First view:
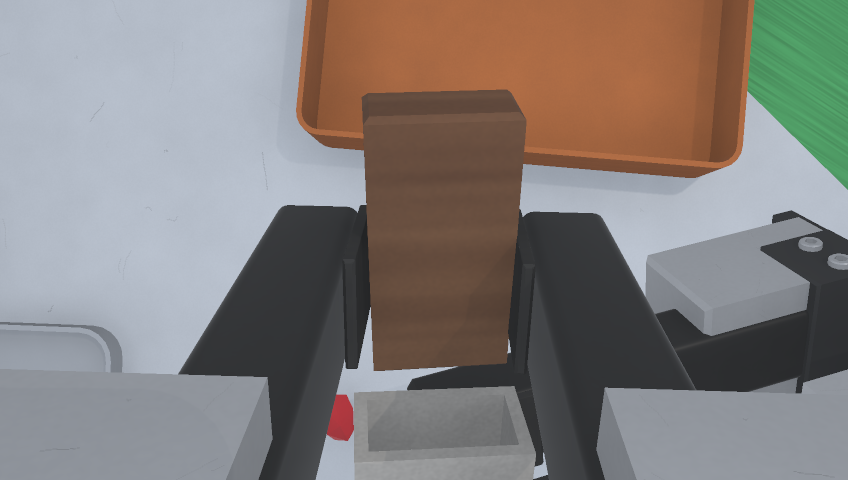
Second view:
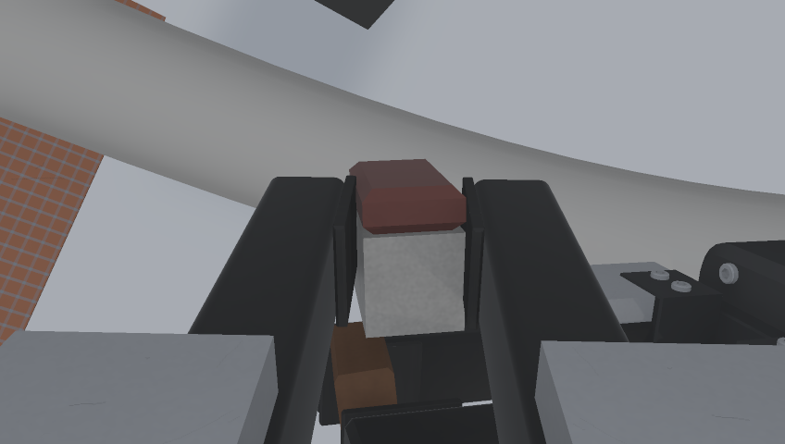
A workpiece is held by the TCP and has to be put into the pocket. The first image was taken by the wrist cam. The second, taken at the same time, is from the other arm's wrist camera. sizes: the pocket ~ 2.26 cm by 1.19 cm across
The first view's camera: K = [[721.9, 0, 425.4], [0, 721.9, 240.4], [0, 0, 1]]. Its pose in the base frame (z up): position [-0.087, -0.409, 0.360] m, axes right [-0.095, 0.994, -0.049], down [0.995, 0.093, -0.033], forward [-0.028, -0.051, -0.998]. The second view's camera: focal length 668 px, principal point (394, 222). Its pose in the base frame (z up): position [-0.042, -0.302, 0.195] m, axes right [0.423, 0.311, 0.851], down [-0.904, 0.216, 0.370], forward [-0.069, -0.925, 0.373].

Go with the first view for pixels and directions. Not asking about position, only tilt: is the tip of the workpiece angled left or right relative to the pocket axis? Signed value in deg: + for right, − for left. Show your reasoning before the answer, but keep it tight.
Tip at (437, 350)
30 mm back along its center line: (439, 184)
If it were straight, that would be at (443, 176)
The difference has a component of 3.1 px left
At about 7.06 px/mm, that's 3.1 / 7.06 = 0.4 mm
Its tail end leans asin(0.4 / 30) = 1° that way, so its tip points right
Answer: +1
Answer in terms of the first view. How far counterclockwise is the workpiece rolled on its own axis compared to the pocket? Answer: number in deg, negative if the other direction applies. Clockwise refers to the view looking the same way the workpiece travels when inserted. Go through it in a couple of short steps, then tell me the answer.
Across its tip, its midline runs from (377, 353) to (495, 346)
Matched to the pocket, that would run from (377, 353) to (495, 346)
So it's rolled about 0°
Answer: 0
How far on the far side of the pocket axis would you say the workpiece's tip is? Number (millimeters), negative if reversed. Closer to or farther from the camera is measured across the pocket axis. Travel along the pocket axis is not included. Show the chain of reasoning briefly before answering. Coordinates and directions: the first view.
The first view: tip at (437, 350), pocket at (440, 421)
The second view: tip at (358, 345), pocket at (403, 302)
Let g be the gap along the axis, d the offset away from the first view's camera, and s the offset to the right in the first view
s ≈ -0.9 mm
In the first view it looks 11.2 mm out along the axis: 0.76 g + 0.65 d = 11.2
In the second view it looks -8.3 mm across the axis (right is positive): -0.96 d + 0.27 s = -8.3
Solving: g = 7.6 mm, d = 8.4 mm
Answer: +8.4
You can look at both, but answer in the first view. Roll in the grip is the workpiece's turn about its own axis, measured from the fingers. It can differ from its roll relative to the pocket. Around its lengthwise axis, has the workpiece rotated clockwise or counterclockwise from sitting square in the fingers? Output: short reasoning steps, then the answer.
Across its tip, its midline runs from (377, 353) to (495, 346)
Square in the fingers, that would run from (378, 348) to (496, 351)
So it's rolled about 7° counterclockwise
Answer: counterclockwise
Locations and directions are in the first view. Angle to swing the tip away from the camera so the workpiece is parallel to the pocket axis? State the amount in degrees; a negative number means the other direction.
-5
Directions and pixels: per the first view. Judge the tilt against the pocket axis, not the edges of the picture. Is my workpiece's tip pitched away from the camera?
Yes.
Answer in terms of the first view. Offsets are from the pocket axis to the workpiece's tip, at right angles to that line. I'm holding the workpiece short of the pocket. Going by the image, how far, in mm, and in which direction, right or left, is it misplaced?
0.9 mm, left
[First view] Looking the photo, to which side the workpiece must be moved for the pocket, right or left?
Right
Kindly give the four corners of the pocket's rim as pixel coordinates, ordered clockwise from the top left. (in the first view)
(366, 400), (504, 394), (519, 444), (368, 451)
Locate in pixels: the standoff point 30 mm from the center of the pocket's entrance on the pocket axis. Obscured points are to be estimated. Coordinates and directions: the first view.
(447, 250)
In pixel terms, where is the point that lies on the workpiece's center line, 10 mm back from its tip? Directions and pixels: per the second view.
(364, 392)
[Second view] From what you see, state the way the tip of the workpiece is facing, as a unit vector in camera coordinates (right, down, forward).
[-0.10, -0.95, -0.31]
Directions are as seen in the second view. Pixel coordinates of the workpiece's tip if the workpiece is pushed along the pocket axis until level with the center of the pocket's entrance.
(357, 306)
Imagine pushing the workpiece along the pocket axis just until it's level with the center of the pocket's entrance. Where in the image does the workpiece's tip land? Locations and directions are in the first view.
(435, 387)
